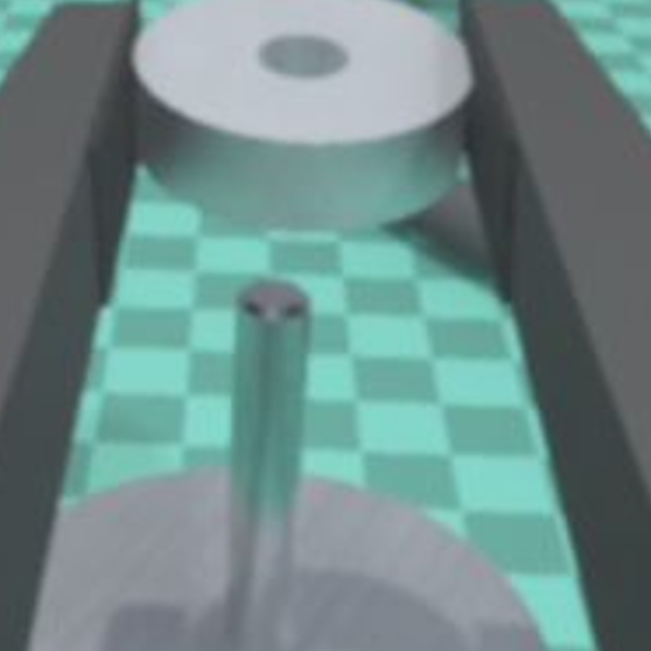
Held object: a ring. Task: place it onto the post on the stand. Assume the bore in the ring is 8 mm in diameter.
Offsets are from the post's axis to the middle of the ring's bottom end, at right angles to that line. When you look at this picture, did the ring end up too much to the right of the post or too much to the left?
right
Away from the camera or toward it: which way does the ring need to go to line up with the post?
toward
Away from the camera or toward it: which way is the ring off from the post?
away
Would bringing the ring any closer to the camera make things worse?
No
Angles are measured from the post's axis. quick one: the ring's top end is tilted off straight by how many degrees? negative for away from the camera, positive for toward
+6°
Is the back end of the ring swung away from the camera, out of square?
No
